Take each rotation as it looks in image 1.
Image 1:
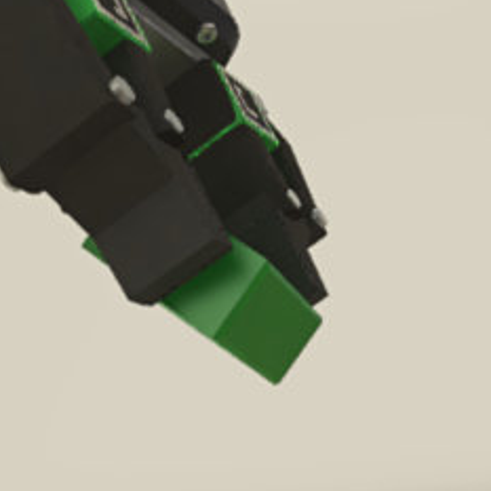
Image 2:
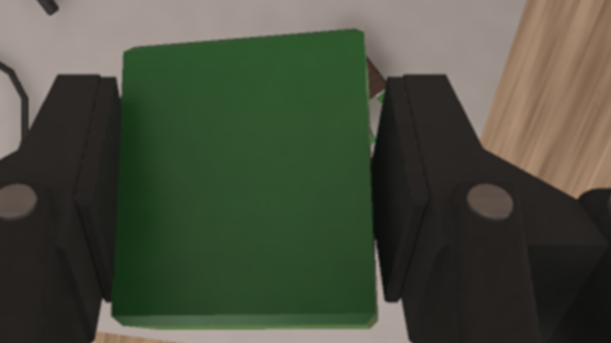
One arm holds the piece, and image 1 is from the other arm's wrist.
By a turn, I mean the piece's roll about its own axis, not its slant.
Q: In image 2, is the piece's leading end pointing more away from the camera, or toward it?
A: Away
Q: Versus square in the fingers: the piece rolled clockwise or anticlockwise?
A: Clockwise
